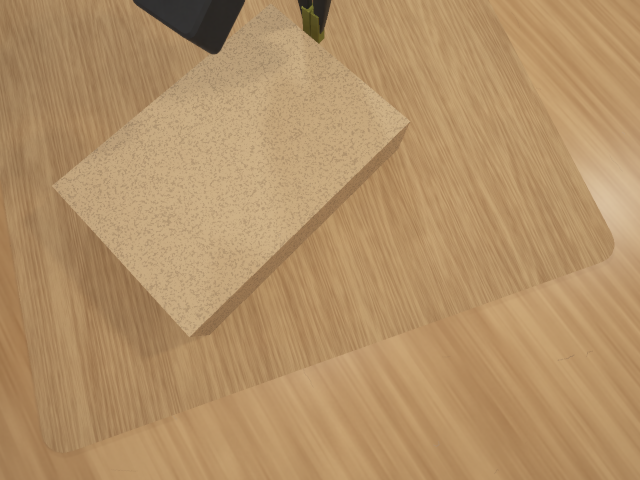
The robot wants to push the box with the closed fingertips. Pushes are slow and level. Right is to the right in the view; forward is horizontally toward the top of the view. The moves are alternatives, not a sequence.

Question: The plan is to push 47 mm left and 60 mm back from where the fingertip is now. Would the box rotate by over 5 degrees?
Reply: Yes

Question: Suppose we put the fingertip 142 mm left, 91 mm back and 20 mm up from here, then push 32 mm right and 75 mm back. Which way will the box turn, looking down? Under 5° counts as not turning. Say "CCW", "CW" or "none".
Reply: CCW

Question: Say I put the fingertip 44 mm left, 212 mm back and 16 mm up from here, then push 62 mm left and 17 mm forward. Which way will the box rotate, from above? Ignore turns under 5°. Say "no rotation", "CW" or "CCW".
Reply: CW

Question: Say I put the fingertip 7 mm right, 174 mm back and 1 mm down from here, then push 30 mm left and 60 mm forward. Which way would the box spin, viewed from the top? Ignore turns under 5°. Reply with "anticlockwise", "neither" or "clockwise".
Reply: anticlockwise

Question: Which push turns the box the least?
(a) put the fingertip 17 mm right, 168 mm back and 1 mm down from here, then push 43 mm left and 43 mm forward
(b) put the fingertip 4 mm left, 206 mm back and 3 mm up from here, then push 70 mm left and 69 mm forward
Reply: (a)

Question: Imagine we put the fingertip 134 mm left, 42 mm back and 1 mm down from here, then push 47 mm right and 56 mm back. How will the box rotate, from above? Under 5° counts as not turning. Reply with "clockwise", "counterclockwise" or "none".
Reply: counterclockwise

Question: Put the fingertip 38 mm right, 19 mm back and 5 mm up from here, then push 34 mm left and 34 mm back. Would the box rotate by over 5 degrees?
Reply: No.

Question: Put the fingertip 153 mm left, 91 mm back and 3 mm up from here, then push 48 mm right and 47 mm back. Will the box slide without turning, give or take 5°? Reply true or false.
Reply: false

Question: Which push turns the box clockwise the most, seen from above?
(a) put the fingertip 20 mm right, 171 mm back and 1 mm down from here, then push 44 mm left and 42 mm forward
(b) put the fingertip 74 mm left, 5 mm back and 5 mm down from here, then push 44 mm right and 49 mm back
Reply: (b)
